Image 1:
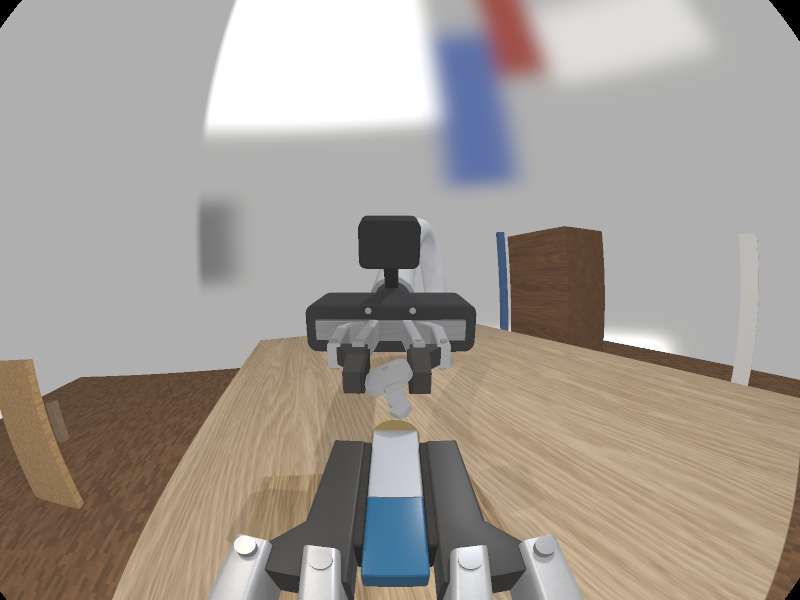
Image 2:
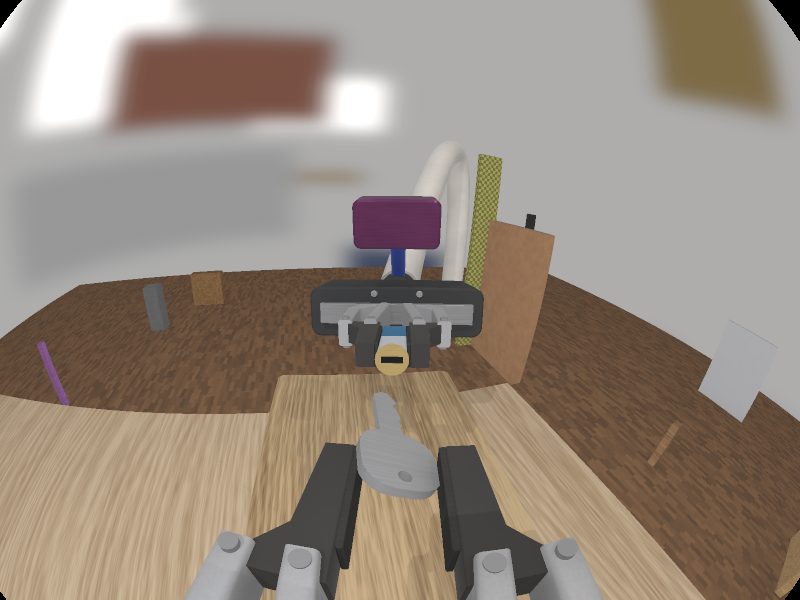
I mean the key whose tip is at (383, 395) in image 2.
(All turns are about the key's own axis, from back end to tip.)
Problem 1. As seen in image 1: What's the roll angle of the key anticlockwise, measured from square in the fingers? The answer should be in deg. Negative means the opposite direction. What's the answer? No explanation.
23.7

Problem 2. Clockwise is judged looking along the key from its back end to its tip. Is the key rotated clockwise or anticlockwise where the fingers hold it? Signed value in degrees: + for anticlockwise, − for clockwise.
-23.7
